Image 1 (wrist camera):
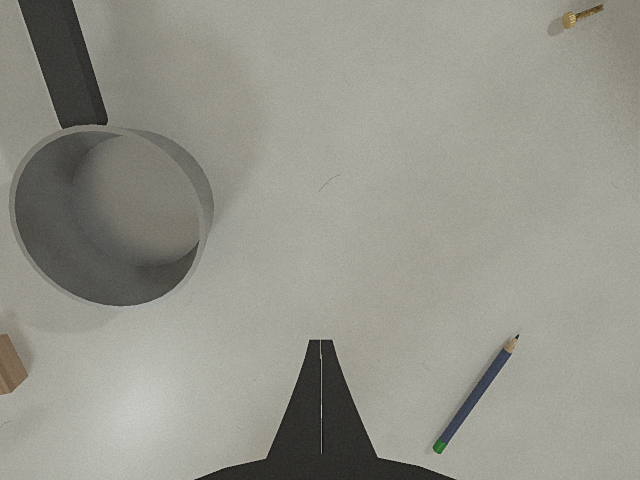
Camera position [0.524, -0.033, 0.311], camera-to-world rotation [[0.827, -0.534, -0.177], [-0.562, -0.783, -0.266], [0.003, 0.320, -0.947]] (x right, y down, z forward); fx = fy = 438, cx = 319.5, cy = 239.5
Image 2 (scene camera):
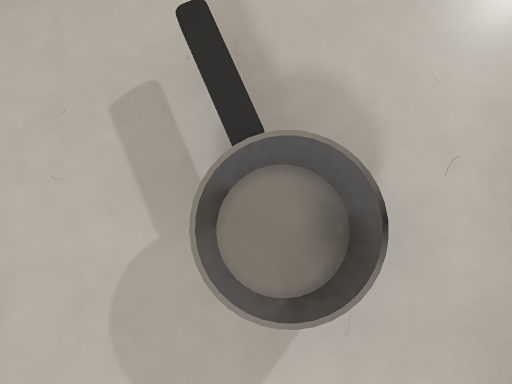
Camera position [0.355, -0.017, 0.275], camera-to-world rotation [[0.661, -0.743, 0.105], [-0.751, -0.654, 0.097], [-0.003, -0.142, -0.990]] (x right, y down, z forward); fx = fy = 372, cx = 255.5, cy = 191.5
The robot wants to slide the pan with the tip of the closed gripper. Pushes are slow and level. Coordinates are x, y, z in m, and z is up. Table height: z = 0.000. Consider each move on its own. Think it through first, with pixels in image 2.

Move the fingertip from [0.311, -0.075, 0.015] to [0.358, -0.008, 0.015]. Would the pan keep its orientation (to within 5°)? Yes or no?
Center of mass: [280, 218]
Path: [280, 353] to [251, 232]
Looking along the push, its line passes 0.021 m left of the center of mass.
Pushing on the left turns it clockwise.
Answer: No

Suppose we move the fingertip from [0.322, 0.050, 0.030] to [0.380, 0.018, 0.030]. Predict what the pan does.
Center of mass: [280, 218]
Path: [148, 214] to [242, 181]
Looking along the push, its line passes 0.031 m left of the center of mass.
Pushing on the left turns it clockwise.
Answer: It slides, and turns clockwise by about 20° (seen from above).

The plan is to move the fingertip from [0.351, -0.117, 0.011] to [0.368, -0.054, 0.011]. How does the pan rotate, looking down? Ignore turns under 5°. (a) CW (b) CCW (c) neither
Center of mass: [280, 218]
Path: [365, 348] to [310, 266]
The line of the push goes through the center of mass.
That leaves almost no lever to turn it.
Answer: c

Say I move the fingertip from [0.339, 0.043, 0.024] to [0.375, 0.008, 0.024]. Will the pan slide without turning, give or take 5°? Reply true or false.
Center of mass: [280, 218]
Path: [175, 204] to [248, 197]
Looking along the push, its line passes 0.016 m left of the center of mass.
Pushing on the left turns it clockwise.
Answer: false
